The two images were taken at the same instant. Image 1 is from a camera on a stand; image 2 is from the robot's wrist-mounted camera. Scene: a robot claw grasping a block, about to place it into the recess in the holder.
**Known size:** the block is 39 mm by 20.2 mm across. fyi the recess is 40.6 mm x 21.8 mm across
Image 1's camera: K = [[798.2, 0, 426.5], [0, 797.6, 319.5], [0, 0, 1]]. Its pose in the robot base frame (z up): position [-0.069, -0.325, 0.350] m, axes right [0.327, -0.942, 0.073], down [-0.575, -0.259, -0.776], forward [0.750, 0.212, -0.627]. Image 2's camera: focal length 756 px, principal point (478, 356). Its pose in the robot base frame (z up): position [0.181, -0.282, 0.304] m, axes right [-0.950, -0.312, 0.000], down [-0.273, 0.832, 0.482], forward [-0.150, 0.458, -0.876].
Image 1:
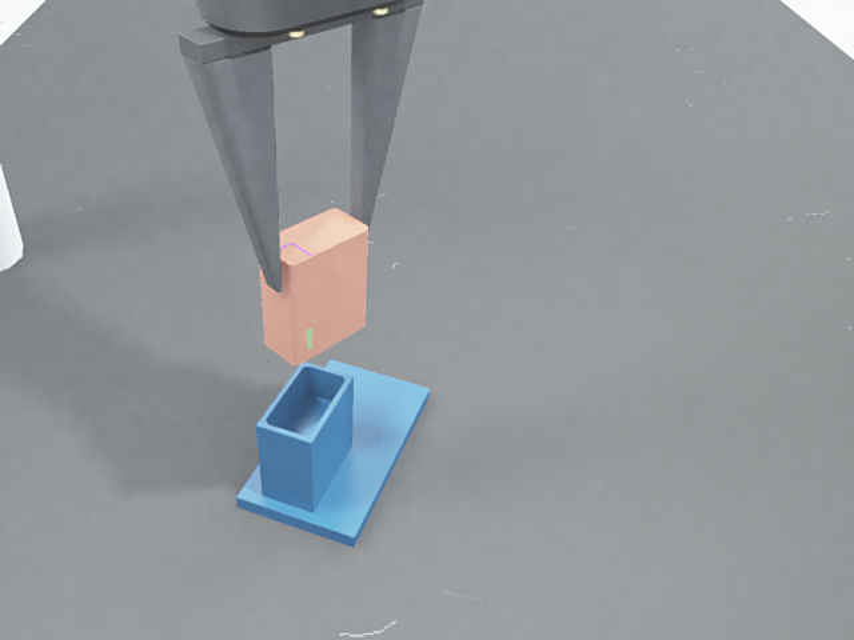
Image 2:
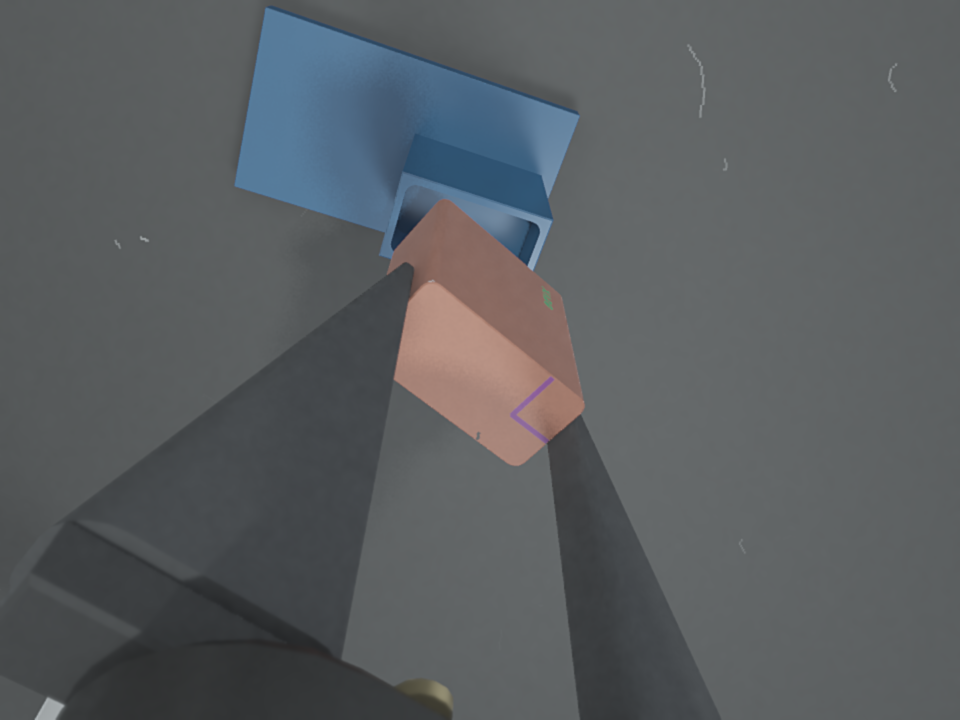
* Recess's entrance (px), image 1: (306, 399)
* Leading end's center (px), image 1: (316, 334)
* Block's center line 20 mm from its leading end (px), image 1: (315, 295)
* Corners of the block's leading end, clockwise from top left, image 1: (262, 343), (334, 303), (367, 325), (295, 367)
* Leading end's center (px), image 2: (478, 278)
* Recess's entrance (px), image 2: (465, 238)
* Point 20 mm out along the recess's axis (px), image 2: (463, 264)
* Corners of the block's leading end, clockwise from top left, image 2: (444, 194), (566, 299), (509, 353), (388, 256)
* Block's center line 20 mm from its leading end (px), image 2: (477, 314)
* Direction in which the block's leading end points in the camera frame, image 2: [0.01, -0.48, 0.88]
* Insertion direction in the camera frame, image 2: [0.00, -0.48, 0.88]
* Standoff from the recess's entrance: 42 mm
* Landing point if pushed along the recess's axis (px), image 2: (478, 221)
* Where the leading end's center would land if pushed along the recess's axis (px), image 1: (317, 406)
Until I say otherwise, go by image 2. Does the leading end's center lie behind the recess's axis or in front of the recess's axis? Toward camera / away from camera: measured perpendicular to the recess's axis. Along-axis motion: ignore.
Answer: In front
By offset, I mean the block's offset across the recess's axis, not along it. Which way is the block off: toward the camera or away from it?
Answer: Toward the camera, 5 mm.
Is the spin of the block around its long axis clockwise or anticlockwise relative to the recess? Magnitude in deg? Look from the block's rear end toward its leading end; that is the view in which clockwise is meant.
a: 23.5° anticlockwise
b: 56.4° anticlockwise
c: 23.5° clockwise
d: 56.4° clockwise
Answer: c
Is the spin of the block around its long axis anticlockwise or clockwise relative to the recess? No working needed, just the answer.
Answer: Clockwise
